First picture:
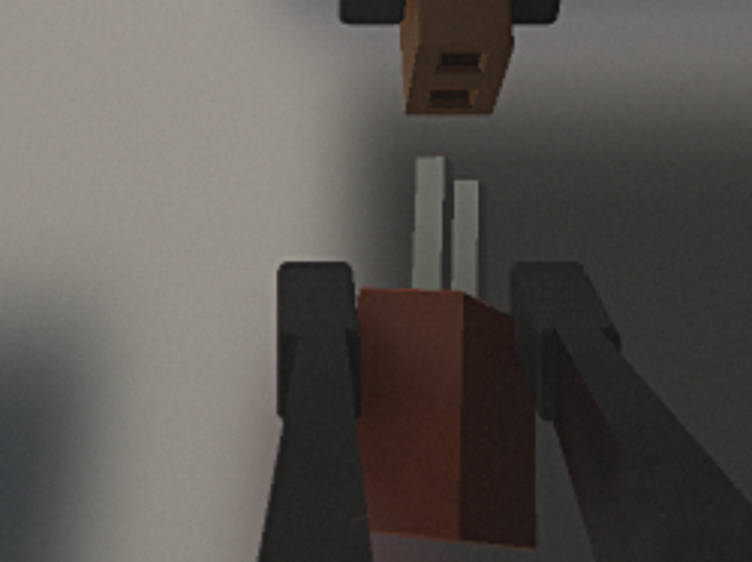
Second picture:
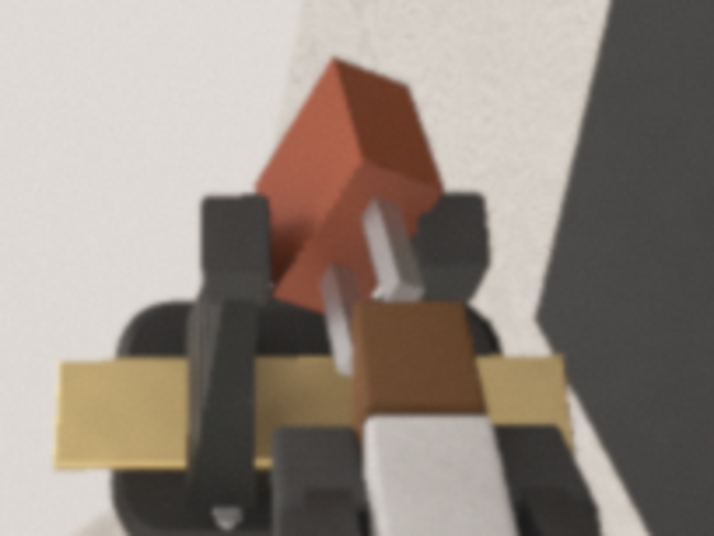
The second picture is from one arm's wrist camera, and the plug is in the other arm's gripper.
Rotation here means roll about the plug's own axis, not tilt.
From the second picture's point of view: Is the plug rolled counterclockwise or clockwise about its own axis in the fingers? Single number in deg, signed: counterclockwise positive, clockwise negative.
-27.8

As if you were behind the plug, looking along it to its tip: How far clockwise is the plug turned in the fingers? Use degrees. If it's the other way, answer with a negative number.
-27.8

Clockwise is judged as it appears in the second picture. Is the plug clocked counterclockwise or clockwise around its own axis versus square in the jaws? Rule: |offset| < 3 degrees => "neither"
clockwise
